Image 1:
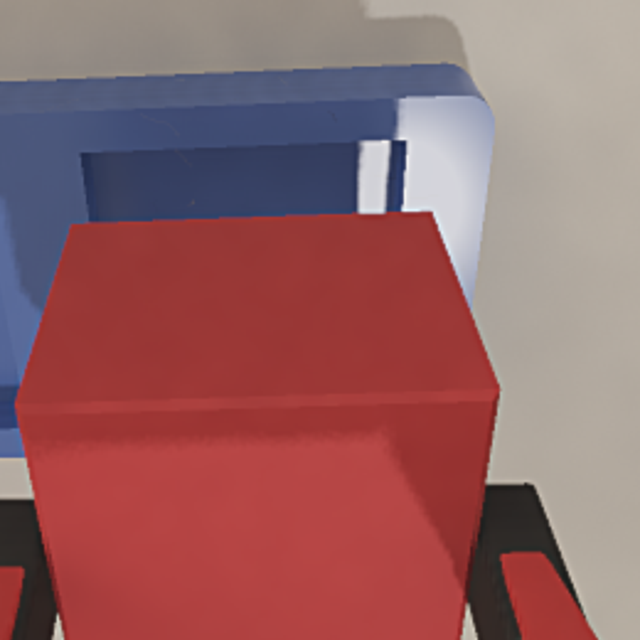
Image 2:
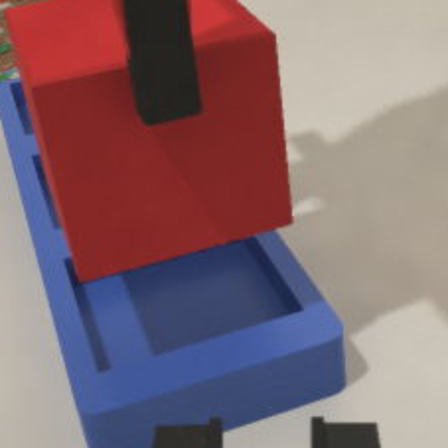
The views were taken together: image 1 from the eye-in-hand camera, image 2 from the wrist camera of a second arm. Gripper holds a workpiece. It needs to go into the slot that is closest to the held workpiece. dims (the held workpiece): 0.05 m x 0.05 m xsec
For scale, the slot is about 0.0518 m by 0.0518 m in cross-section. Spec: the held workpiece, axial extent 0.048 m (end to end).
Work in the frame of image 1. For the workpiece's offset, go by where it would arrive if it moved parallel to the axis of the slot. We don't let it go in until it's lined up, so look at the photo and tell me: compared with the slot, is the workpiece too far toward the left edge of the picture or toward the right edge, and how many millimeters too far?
Toward the right edge, 1 mm
